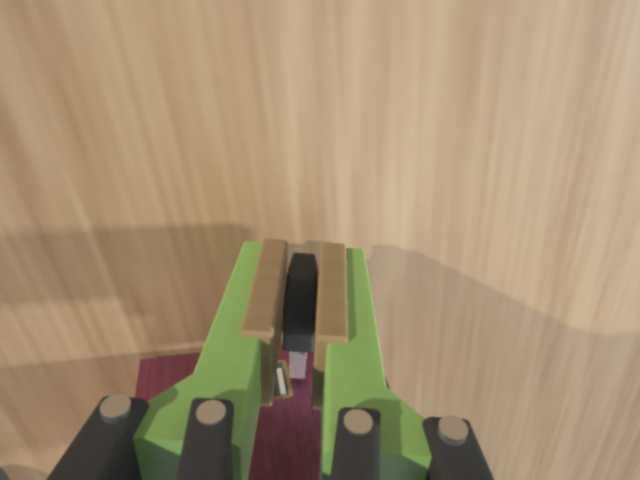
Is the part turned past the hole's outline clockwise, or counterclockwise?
clockwise
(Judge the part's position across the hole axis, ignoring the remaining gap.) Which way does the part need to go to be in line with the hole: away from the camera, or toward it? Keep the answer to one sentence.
It needs to go toward the camera.
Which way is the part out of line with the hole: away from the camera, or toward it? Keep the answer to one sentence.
It is out of line away from the camera.
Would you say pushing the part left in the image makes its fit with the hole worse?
No
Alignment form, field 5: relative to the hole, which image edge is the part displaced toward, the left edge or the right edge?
Right edge
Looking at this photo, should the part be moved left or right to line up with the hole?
It should be moved left.
